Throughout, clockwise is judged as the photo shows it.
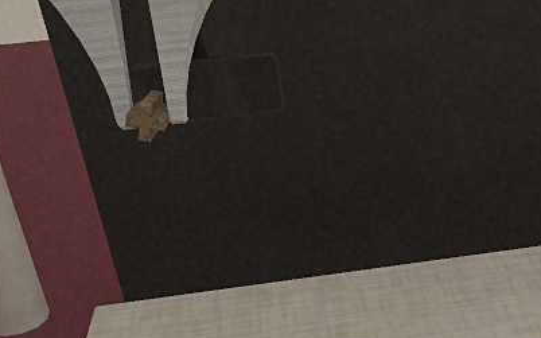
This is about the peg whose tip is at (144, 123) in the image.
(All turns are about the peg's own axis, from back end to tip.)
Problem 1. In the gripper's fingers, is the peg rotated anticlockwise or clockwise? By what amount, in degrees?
clockwise, 14°
